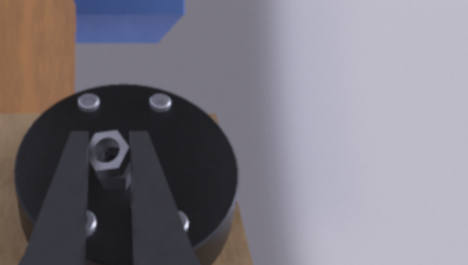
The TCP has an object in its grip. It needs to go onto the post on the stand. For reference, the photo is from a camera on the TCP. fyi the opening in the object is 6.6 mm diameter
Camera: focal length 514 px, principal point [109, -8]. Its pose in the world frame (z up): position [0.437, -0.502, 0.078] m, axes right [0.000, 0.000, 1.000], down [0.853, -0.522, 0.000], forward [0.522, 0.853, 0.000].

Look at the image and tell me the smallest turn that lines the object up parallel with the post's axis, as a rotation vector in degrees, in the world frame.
[0, 13, -15]
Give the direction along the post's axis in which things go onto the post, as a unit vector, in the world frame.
[1.00, 0.00, 0.00]
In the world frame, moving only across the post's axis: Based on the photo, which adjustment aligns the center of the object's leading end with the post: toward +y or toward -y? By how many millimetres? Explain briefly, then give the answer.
Move to the right ≈ 1.1 mm, along [0.00, -0.01, 1.00]
Move further from the camera ≈ 6.8 mm, along [0.00, 1.00, 0.01]
y: 1.1 × -0.01 + 6.8 × 1.0 = 6.8 mm
Answer: +y, 6.8 mm
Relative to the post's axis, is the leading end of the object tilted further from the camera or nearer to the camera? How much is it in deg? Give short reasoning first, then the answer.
Leading end at [111, 159]
10 mm back along its center line: [101, 140]
If it were straight, that would be at [111, 130]
The difference has a component of 8.3 px nearer to the camera
At about 3.2 px/mm, that's 8.3 / 3.2 = 2.6 mm
Its back end leans asin(2.6 / 10) = 15° that way, so its leading end points further from the camera
Answer: further, 15°
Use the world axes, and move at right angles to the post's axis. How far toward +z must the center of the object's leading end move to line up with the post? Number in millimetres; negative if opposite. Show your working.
Move to the right ≈ 1.1 mm, along [0.00, -0.01, 1.00]
Move further from the camera ≈ 6.8 mm, along [0.00, 1.00, 0.01]
z: 1.1 × 1.0 + 6.8 × 0.01 = 1.2 mm
Answer: +1.2
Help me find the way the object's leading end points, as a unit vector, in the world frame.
[0.94, 0.26, 0.23]
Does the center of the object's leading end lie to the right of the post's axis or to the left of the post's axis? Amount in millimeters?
left, 1.1 mm
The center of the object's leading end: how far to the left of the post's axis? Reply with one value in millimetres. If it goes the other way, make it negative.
+1.1
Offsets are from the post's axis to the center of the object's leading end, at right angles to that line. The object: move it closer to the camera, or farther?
Farther
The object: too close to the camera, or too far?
Too close
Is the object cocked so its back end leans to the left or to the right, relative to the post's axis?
left
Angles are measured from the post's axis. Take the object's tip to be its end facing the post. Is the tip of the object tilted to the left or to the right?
The tip is tilted to the right.
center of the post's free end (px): [115, 145]
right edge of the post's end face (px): [126, 146]
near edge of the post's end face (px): [115, 154]
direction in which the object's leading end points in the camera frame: [0.23, 0.67, 0.71]
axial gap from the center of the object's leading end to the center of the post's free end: 2.8 mm
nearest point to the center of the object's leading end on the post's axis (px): [115, 138]
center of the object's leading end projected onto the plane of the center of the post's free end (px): [111, 166]
